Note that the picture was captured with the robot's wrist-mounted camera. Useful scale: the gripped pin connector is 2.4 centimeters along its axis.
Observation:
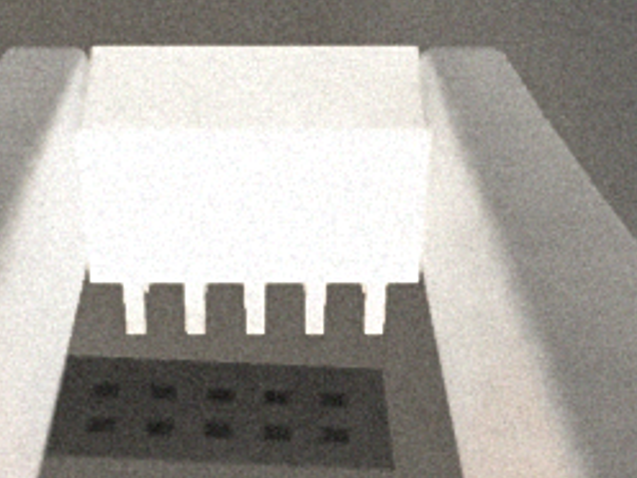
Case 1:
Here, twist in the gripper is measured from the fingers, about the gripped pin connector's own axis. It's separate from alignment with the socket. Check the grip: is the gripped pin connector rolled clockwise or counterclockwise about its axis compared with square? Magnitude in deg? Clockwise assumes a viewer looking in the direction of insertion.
0 degrees
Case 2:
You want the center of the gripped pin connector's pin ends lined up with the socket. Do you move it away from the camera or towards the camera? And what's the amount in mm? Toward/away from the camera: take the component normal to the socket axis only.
towards, 3 mm
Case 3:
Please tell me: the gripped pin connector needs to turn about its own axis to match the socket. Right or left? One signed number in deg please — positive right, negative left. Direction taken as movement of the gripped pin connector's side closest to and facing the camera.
0
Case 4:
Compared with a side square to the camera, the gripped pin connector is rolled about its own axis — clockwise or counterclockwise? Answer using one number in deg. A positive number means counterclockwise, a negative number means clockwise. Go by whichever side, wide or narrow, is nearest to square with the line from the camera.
-1
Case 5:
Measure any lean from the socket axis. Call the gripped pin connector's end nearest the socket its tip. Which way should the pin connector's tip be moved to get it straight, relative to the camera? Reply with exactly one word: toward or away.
toward
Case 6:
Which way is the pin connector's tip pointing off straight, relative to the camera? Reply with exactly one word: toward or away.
away
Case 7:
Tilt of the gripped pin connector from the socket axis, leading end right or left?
right
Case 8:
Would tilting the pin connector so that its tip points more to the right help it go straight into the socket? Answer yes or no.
no
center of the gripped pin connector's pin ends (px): (255, 305)
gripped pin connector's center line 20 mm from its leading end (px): (254, 128)
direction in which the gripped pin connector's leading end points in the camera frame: [0.00, 0.80, 0.60]
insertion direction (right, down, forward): [-0.06, 0.92, 0.40]
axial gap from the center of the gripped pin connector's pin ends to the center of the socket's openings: 9 mm
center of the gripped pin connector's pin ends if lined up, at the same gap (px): (224, 322)
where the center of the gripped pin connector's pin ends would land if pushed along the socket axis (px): (249, 391)
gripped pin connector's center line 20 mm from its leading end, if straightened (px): (268, 98)
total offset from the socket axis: 4 mm
